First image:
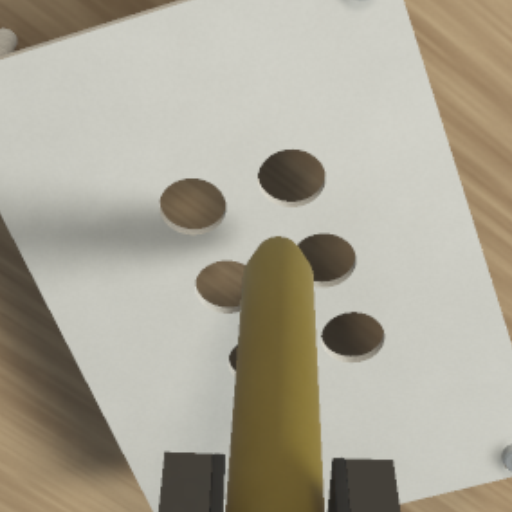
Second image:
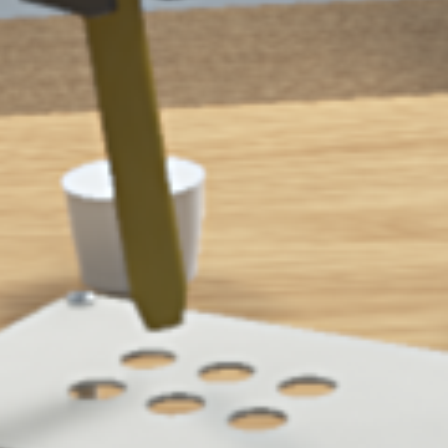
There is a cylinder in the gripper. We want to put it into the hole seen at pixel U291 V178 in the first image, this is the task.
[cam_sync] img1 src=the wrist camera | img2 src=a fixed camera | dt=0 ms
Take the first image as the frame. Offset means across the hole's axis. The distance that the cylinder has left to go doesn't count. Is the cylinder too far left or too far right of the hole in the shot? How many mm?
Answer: Left, 2.8 mm

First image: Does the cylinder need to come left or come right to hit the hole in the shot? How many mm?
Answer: Right, 2.8 mm

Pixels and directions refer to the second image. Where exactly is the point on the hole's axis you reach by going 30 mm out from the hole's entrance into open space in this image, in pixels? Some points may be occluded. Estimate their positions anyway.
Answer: (139, 218)

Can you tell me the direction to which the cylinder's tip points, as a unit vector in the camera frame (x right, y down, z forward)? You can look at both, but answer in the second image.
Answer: [0.17, 0.93, 0.31]

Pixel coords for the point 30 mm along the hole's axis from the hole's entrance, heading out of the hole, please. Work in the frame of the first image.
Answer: (296, 286)

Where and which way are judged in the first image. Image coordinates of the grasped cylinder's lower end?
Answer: (278, 257)

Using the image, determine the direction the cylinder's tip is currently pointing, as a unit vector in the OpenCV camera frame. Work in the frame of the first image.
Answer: [0.03, -0.25, 0.97]

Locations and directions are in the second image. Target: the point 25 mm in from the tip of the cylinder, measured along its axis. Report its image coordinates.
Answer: (144, 203)

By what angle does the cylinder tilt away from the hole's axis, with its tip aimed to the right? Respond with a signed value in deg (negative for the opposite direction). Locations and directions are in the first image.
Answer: +1

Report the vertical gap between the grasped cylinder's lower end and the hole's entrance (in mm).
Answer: 10.1

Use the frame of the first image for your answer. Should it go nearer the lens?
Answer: Yes

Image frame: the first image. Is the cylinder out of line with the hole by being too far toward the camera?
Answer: No

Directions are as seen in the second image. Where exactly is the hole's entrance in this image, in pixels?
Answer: (147, 358)

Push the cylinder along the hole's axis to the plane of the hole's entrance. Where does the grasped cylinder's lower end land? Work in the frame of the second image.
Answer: (167, 373)

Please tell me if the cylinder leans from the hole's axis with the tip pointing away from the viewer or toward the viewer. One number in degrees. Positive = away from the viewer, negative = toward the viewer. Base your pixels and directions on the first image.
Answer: +8

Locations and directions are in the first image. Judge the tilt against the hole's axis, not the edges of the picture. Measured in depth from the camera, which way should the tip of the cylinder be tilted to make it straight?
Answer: Toward the camera

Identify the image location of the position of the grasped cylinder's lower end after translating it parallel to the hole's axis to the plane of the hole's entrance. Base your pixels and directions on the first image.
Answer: (277, 223)

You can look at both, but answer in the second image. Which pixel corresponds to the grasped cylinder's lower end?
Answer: (164, 326)

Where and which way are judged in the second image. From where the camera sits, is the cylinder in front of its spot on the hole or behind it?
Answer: in front

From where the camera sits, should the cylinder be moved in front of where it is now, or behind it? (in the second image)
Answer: behind
